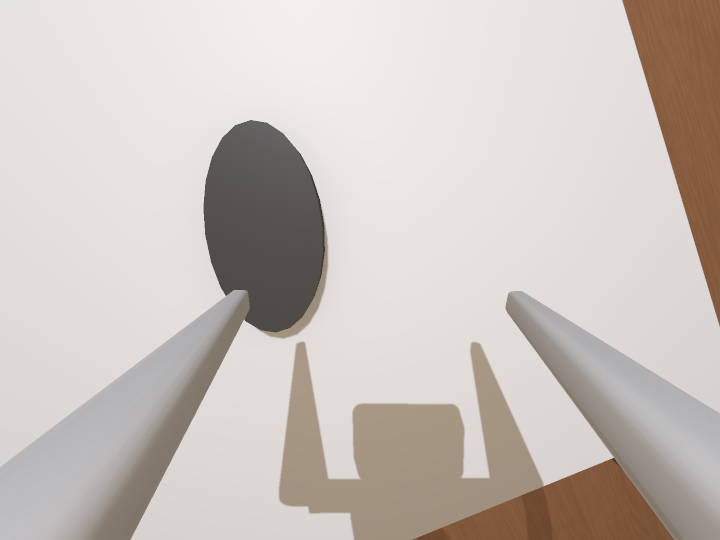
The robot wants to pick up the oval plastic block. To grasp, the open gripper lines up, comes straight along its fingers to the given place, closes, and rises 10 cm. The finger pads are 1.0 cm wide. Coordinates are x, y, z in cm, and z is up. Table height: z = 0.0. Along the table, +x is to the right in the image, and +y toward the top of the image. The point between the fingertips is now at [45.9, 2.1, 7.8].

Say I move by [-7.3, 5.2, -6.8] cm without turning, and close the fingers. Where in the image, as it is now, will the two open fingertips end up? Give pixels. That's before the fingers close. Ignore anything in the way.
[146, 179] and [328, 180]

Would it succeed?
Yes

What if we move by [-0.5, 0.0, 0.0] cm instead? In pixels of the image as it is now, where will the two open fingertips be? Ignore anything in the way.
[235, 299] and [493, 300]

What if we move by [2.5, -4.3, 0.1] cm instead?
[317, 404] and [563, 404]

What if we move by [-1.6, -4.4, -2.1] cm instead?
[231, 382] and [446, 382]

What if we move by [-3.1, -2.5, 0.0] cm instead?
[171, 361] and [424, 361]

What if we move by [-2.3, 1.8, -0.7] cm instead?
[193, 250] and [444, 252]

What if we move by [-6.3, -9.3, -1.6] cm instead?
[130, 488] and [345, 486]
